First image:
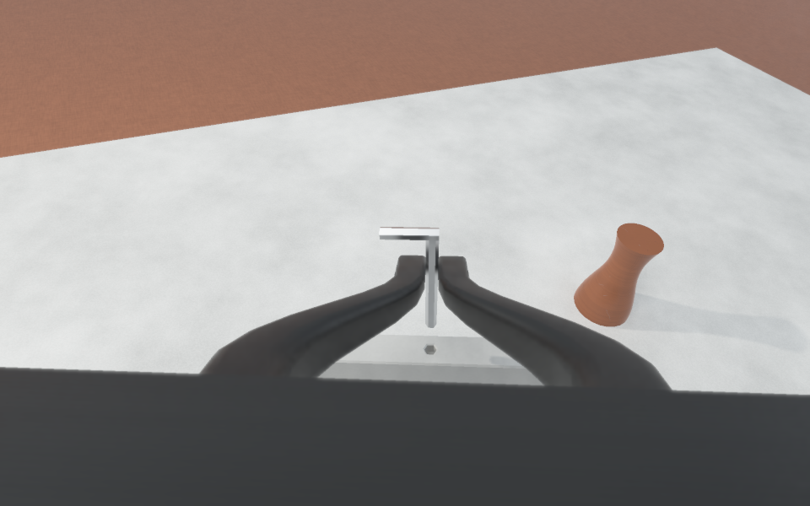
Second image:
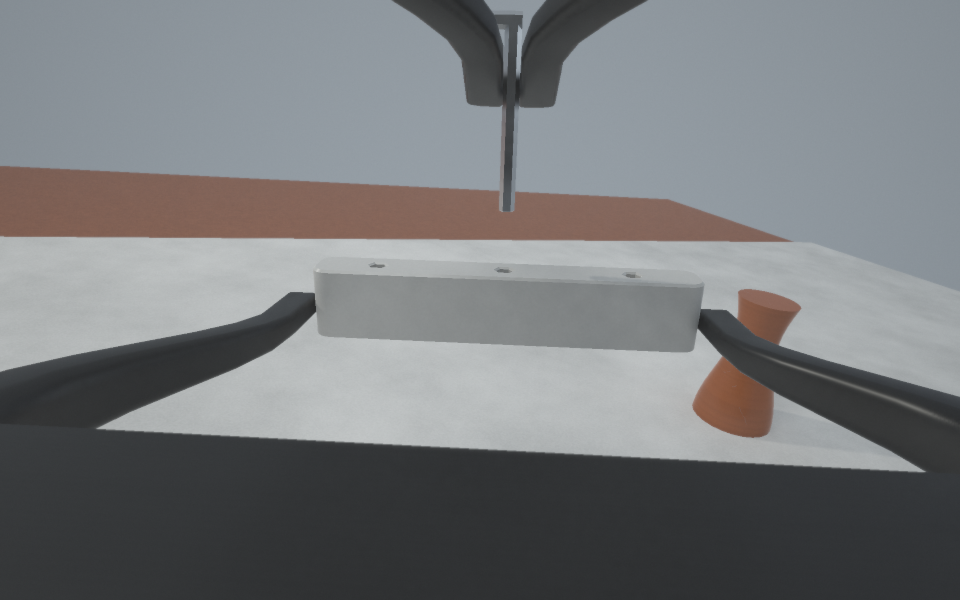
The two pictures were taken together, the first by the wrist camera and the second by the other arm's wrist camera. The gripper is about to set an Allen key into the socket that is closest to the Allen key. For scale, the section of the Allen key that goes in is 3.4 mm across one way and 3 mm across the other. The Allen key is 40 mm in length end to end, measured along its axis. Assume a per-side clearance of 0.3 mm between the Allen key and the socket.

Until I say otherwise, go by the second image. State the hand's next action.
It's lined up and straight, so guide it straight in.
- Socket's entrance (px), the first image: (430, 349)
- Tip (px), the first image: (430, 324)
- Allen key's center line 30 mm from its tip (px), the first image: (432, 255)
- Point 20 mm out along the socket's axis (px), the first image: (431, 310)
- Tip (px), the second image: (506, 210)
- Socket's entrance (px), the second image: (504, 269)
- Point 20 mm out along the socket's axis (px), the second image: (507, 181)
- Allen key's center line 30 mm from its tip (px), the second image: (512, 63)
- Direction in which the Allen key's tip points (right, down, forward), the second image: [-0.02, 0.94, 0.35]
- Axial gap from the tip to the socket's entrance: 13.5 mm
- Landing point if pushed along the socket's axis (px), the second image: (504, 269)
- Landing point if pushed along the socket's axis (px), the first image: (430, 349)
